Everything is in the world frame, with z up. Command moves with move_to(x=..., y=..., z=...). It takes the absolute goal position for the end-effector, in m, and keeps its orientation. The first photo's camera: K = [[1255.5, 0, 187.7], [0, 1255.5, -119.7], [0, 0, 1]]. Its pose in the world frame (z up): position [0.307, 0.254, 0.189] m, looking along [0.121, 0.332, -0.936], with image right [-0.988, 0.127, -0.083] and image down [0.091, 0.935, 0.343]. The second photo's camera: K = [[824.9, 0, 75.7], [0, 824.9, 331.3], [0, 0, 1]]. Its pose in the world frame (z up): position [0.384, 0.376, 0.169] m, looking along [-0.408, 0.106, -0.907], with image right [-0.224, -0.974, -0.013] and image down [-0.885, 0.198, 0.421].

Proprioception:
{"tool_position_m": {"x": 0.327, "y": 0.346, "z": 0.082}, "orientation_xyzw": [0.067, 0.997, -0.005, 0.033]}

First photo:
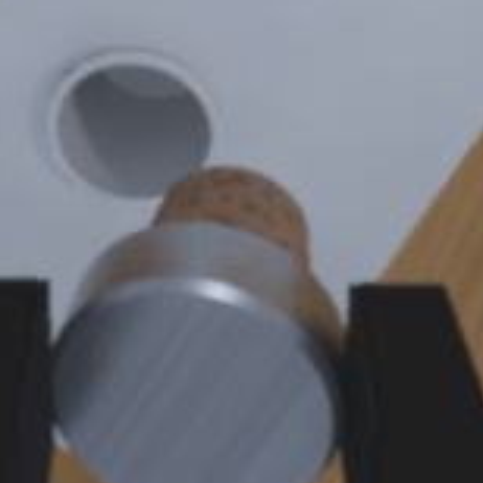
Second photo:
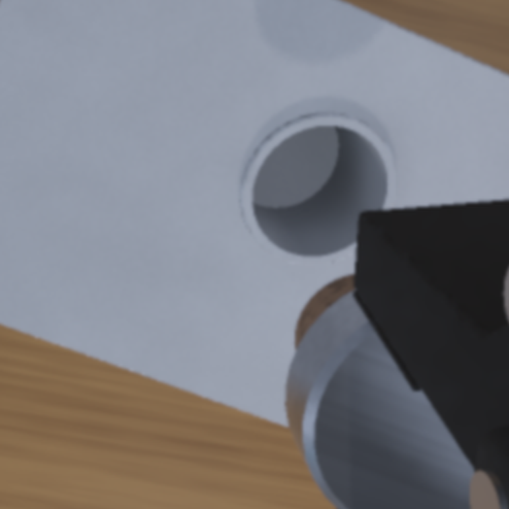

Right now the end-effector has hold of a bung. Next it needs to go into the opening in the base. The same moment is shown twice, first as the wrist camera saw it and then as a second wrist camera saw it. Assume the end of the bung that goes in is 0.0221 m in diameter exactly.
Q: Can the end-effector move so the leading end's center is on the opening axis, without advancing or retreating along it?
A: move_to(x=0.342, y=0.345, z=0.082)
